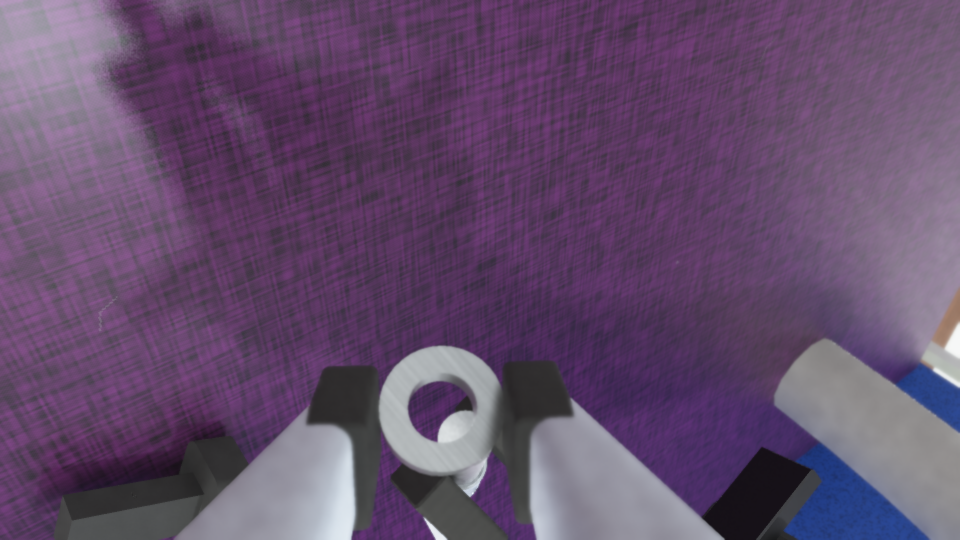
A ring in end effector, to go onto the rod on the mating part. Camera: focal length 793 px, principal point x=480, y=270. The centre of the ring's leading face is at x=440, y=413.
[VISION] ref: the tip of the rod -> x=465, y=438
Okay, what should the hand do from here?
Tilt the ring's tail end 3 degrees left, pivoting on its leading end. Shift the ring 5.2 mm right and 2.0 mm down in the image. Then guide it straight on.
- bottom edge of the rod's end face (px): x=465, y=467
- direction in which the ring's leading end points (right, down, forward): [-0.11, 0.34, 0.93]
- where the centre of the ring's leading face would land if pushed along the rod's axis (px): x=439, y=428
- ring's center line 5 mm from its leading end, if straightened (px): x=440, y=408
